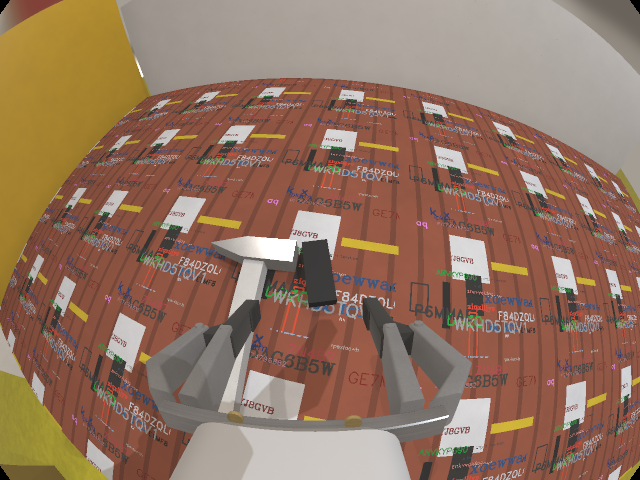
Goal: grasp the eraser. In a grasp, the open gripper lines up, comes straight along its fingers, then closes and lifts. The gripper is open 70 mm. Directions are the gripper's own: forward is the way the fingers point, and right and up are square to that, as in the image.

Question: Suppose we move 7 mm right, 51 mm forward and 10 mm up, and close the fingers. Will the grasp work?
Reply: Yes

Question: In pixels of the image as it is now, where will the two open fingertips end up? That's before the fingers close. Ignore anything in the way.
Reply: (280, 275) and (361, 273)

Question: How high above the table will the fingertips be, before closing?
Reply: 13 mm
